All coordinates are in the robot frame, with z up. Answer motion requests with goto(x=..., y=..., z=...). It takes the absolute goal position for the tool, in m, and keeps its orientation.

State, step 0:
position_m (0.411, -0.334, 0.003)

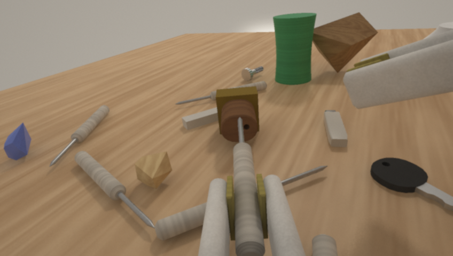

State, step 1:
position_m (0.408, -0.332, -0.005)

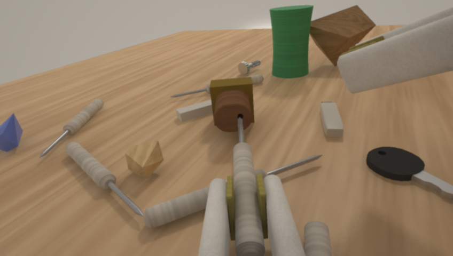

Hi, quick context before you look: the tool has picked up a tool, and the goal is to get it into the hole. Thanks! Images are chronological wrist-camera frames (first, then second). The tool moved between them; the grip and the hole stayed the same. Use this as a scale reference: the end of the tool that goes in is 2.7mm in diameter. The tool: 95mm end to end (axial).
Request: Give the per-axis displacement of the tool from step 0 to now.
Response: (-0.003, 0.002, -0.008)

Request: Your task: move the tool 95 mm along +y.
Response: goto(x=0.408, y=-0.237, z=-0.005)
